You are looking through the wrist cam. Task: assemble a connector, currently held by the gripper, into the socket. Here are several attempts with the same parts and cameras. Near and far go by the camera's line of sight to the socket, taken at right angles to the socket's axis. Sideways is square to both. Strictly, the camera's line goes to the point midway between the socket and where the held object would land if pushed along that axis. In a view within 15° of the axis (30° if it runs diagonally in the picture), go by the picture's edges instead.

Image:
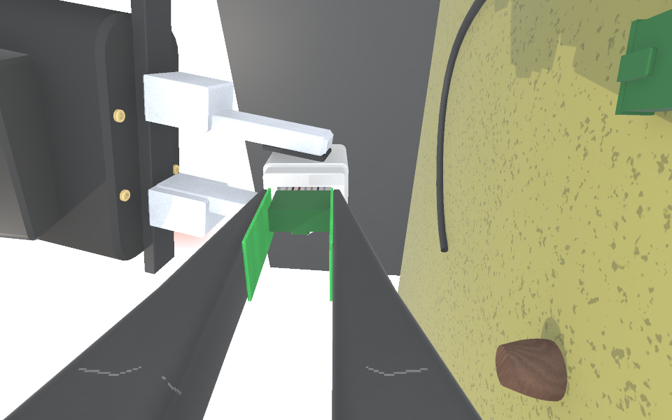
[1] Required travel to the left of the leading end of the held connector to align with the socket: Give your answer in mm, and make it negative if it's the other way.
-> 0.0
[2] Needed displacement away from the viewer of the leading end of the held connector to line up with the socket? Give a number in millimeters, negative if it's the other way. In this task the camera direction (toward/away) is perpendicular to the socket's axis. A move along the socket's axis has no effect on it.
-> 0.0
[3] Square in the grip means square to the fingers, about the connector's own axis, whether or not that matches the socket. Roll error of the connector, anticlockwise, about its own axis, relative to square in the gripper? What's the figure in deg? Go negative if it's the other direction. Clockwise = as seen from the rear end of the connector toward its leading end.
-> 0
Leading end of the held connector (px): (303, 199)
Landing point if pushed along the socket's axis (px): (304, 196)
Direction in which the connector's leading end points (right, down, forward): [0.00, -0.39, 0.92]

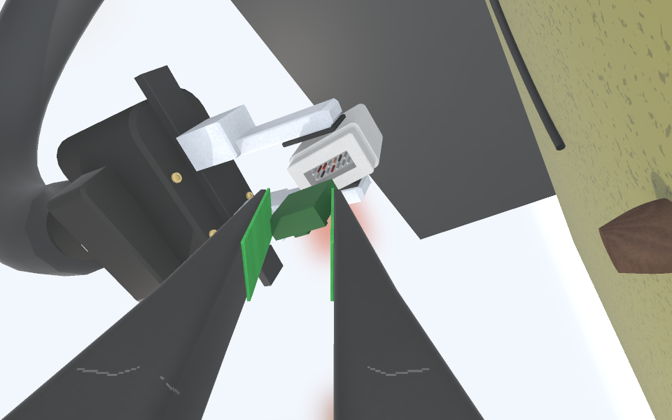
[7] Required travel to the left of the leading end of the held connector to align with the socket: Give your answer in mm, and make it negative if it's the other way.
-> -1.3
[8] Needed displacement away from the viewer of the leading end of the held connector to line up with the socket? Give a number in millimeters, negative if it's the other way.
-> -5.2
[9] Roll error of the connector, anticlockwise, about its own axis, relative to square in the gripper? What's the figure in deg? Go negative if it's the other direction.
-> 31
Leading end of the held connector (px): (314, 194)
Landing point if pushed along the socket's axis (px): (321, 179)
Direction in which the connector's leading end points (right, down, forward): [0.33, -0.55, 0.77]

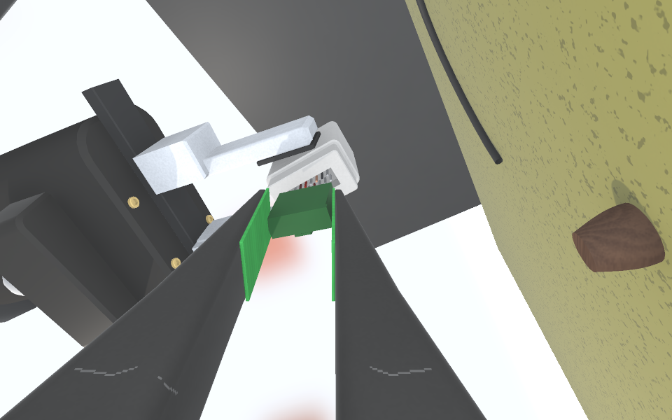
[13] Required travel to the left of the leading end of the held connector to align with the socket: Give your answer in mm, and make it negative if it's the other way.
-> -1.4
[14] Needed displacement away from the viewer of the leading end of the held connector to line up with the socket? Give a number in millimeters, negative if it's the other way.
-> -1.1
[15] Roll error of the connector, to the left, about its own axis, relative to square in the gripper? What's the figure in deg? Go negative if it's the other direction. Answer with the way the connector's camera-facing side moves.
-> 16
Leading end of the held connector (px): (308, 196)
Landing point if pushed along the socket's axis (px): (308, 190)
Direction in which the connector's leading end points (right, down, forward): [0.11, -0.50, 0.86]

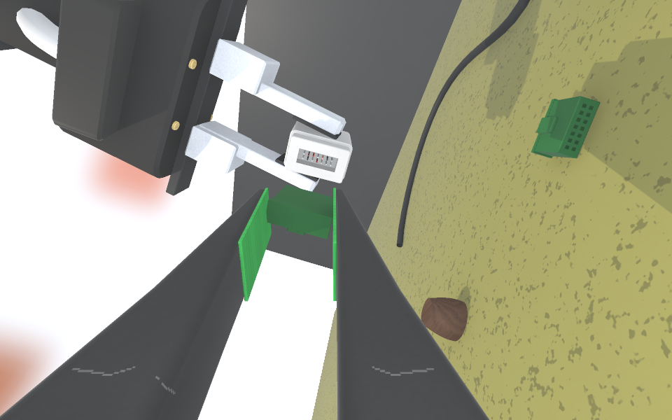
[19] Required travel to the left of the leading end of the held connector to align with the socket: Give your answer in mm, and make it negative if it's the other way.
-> 0.0
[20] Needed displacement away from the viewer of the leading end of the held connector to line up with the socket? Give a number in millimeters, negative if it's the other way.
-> 0.0
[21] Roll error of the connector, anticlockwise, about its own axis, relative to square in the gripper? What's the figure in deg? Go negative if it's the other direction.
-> -13
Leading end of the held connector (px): (310, 200)
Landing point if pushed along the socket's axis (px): (317, 160)
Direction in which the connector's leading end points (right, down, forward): [0.16, -0.35, 0.92]

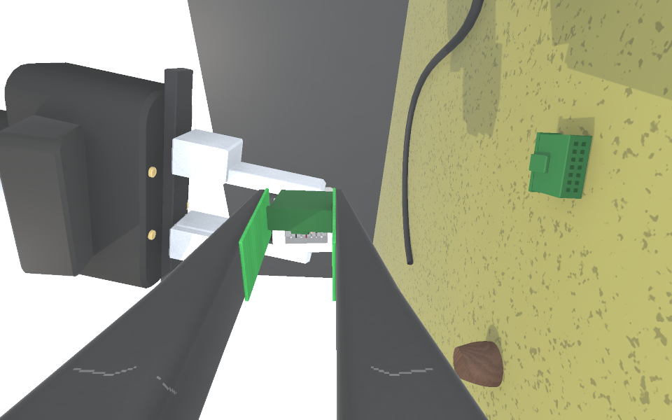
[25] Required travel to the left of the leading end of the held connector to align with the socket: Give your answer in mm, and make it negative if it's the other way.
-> 2.0
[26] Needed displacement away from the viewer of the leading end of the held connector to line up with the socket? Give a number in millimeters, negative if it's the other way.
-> 31.4
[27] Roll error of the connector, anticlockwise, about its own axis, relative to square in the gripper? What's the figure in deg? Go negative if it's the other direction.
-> 0
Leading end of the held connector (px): (308, 199)
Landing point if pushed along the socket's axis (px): (306, 174)
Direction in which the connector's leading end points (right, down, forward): [0.10, -0.38, 0.92]

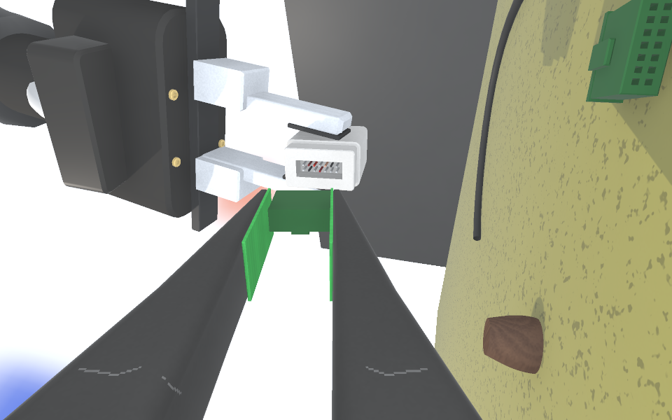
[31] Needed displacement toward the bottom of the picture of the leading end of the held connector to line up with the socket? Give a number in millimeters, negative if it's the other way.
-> -2.9
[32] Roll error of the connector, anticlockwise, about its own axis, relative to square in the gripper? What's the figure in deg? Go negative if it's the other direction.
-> 0
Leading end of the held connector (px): (303, 199)
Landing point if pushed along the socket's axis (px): (318, 176)
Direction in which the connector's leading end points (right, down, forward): [0.00, -0.39, 0.92]

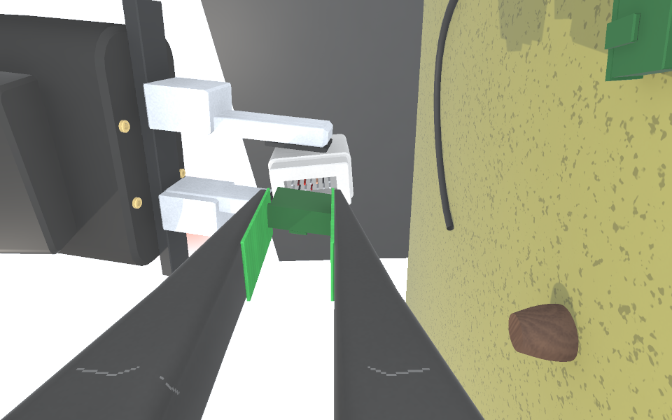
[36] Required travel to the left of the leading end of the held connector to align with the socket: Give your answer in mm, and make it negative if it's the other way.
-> -2.3
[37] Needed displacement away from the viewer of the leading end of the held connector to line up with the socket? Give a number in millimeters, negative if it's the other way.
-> -1.6
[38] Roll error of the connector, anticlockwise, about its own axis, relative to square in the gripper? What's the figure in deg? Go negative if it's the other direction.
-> -9
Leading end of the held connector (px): (304, 199)
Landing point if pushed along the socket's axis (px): (305, 191)
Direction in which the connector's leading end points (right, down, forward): [0.00, -0.39, 0.92]

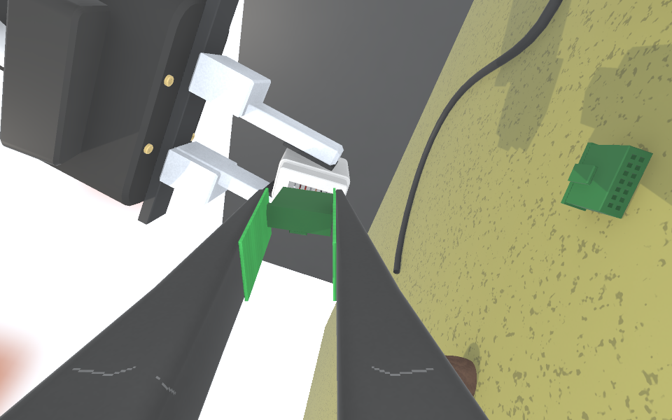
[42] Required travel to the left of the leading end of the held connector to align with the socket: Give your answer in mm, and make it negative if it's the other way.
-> 0.3
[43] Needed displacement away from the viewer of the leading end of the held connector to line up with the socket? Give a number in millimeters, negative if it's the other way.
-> 8.3
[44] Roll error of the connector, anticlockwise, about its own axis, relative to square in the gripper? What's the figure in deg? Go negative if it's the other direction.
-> -6
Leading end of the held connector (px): (309, 199)
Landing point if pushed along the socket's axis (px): (312, 178)
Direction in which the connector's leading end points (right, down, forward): [0.12, -0.39, 0.91]
